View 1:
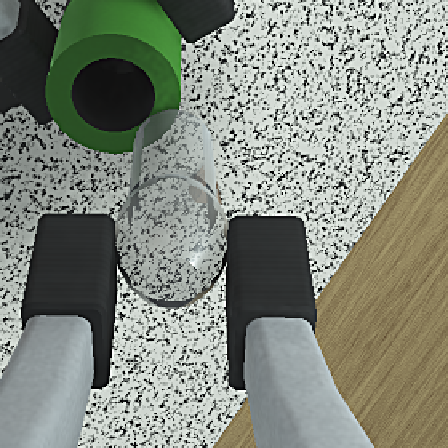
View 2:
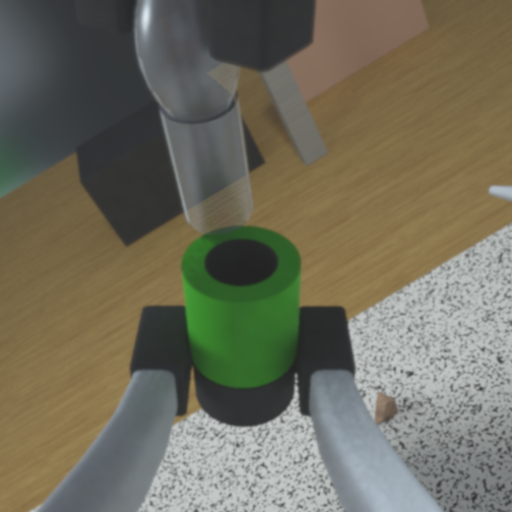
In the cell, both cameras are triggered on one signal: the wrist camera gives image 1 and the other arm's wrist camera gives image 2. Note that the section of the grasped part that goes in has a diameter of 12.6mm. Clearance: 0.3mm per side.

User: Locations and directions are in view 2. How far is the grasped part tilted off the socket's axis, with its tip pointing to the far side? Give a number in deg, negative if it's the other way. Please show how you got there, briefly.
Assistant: Tip at (219, 211)
30 mm back along its center line: (191, 65)
If it were straight, that would be at (210, 52)
The difference has a component of 10.2 px to the near side
At about 2.72 px/mm, that's 10.2 / 2.72 = 3.7 mm
Its tail end leans asin(3.7 / 30) = 7° that way, so its tip points to the far side
Answer: 7
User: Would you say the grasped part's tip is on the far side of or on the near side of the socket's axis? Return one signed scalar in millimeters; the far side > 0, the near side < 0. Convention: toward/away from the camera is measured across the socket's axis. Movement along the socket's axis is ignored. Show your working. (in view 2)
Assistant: View 2: tip at (219, 211), socket at (241, 261)
View 1: tip at (173, 145), socket at (113, 95)
Let g be the gap along the axis, d the offset away from view 2's camera, and s the offset to the right in view 2
s ≈ -3.5 mm
In view 2 it looks 9.4 mm out along the axis: 0.77 g + 0.64 d + 0.01 s = 9.4
In view 1 it looks 10.5 mm across the axis (right is positive): 0.69 d - 0.73 s = 10.5
Solving: g = 2.7 mm, d = 11.5 mm
Answer: 11.5
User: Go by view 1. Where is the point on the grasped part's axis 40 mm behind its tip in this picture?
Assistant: (171, 265)
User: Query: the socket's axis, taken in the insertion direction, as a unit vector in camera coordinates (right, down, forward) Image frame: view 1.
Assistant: [0.00, -0.56, 0.83]
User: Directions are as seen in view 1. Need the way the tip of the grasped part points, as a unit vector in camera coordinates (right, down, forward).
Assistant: [-0.01, -0.43, 0.90]
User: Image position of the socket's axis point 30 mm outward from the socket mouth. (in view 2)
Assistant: (236, 102)
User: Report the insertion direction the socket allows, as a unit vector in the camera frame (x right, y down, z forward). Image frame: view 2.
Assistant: [0.01, 0.72, 0.69]
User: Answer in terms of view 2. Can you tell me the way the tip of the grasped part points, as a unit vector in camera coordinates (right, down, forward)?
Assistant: [0.09, 0.63, 0.77]
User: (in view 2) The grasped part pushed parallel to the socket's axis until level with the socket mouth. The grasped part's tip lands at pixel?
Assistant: (220, 223)
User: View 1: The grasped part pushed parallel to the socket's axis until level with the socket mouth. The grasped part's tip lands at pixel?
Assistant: (173, 137)
